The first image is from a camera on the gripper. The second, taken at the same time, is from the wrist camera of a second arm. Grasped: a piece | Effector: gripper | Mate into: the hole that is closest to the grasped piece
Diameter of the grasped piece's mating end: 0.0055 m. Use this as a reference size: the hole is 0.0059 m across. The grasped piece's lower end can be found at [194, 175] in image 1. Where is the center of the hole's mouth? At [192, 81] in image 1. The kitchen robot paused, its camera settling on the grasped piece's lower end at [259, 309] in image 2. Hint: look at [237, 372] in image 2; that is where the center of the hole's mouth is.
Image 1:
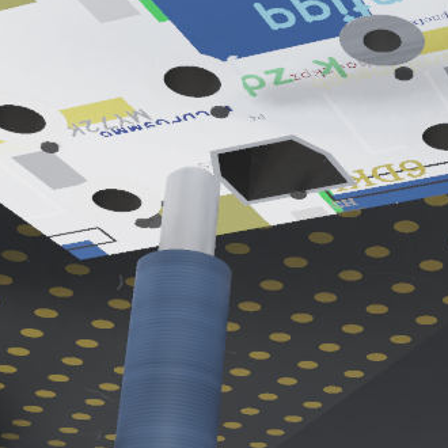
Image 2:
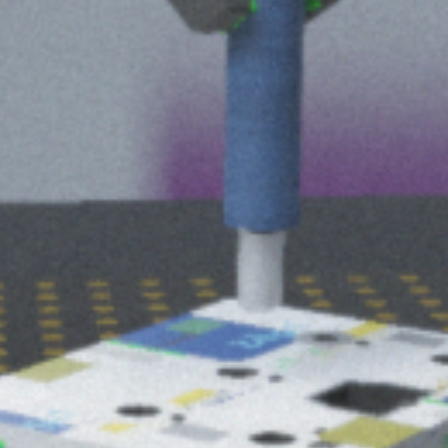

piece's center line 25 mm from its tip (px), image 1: [170, 401]
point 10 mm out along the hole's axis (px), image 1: [183, 163]
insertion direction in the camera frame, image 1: [-0.03, -0.89, 0.45]
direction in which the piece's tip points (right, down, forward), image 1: [-0.03, -0.89, 0.45]
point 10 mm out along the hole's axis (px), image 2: [238, 296]
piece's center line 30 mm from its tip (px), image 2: [264, 67]
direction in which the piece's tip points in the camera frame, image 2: [0.01, 0.95, 0.32]
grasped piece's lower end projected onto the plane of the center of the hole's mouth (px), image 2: [258, 379]
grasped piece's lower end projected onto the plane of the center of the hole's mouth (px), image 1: [201, 103]
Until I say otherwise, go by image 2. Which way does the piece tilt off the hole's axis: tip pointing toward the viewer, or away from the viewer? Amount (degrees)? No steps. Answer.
0 degrees
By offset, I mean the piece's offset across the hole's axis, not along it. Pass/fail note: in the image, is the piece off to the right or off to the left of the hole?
Off to the right
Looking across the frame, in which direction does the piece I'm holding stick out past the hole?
To the right.
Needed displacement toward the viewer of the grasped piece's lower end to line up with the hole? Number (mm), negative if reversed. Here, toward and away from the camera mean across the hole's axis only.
-3.1
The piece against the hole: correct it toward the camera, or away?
away
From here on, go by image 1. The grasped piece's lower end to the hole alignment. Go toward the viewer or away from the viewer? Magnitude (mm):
toward, 3.9 mm
